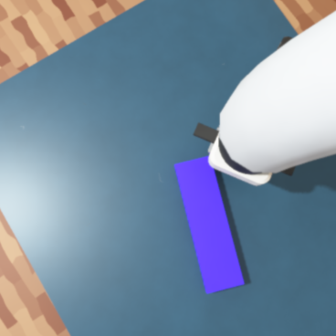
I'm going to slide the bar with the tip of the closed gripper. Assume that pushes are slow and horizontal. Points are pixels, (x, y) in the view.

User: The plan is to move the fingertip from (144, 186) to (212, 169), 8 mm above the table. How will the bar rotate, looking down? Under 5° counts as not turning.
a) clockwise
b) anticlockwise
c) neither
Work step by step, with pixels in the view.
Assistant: In the view, it goes mostly right.
The center of mass is at (207, 222).
The push's line passes above the center of mass.
Pushing right, above the center of mass, turns it clockwise.
Answer: a
